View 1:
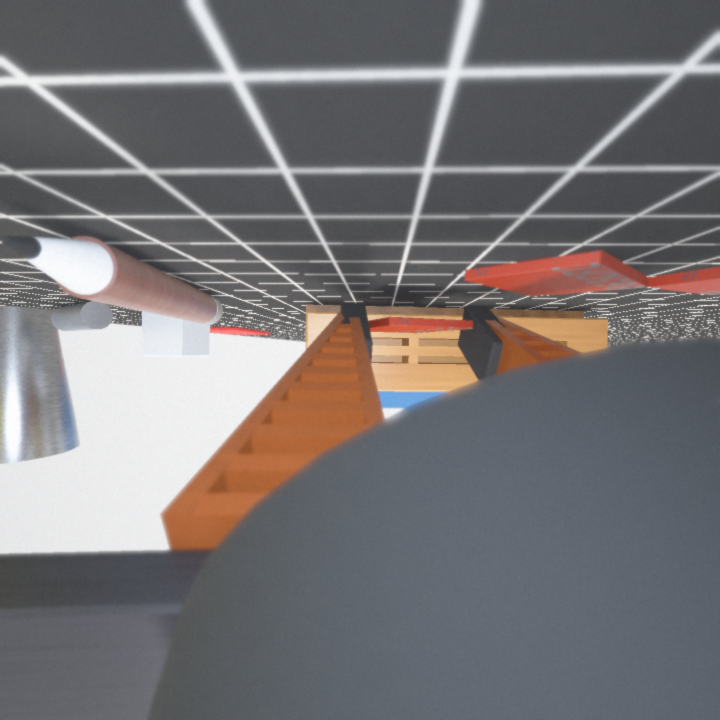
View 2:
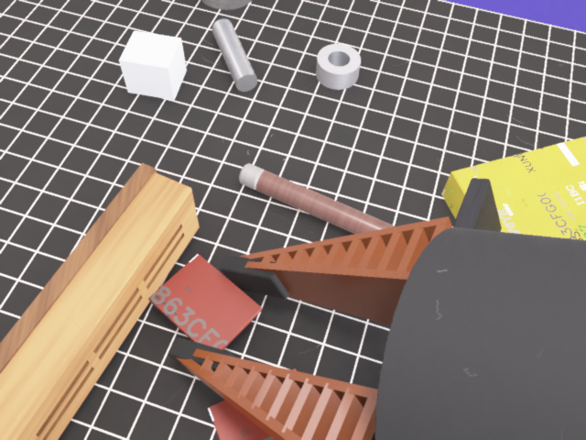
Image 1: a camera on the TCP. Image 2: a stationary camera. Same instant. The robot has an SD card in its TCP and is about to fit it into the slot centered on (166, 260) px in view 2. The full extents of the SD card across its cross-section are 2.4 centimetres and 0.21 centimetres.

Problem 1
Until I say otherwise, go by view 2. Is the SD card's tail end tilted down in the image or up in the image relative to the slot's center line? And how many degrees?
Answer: 15 degrees down

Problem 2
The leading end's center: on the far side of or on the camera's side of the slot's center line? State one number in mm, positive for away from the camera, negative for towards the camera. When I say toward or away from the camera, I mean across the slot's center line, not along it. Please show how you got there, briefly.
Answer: Leading end at [173, 276], slot at [166, 260]
Gap along the axis ≈ 4.4 mm
Pushed straight in, it lands at [163, 271]
Its miss has a component of 2.8 px away from the camera
Scale that way ≈ 1.02 px/mm
Offset = 2.8 / 1.02 = 2.7 mm
Answer: +2.7

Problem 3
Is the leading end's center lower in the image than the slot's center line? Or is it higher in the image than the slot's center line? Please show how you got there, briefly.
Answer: Leading end at [173, 276], slot at [166, 260]
Gap along the axis ≈ 4.4 mm
Pushed straight in, it lands at [163, 271]
Its miss has a component of 11.4 px down in the image
Scale that way ≈ 2.83 px/mm
Offset = 11.4 / 2.83 = 4.0 mm
Answer: lower

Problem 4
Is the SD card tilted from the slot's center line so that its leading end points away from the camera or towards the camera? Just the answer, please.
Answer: away

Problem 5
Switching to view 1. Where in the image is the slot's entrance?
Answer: [372, 341]

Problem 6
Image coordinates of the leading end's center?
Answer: [382, 329]

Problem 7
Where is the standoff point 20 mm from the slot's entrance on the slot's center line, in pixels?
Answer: [380, 340]

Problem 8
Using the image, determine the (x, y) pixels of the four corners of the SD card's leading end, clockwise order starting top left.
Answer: [347, 324], [415, 327], [415, 333], [347, 331]

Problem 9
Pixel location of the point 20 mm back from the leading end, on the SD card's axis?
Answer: [411, 325]

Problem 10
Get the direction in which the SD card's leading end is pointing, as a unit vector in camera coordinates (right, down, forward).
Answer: [-0.35, -0.02, 0.94]

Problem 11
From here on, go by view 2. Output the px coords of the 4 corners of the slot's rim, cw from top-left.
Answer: [183, 232], [184, 235], [147, 290], [146, 286]

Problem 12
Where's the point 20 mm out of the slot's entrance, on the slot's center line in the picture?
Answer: [215, 282]

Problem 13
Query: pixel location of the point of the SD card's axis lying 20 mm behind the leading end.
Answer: [213, 311]

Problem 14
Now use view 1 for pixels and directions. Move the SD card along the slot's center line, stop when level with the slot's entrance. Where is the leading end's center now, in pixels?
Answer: [381, 329]

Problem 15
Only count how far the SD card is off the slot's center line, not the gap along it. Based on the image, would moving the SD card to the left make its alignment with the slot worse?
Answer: No

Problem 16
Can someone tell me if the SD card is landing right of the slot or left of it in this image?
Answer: It's landing right of it.
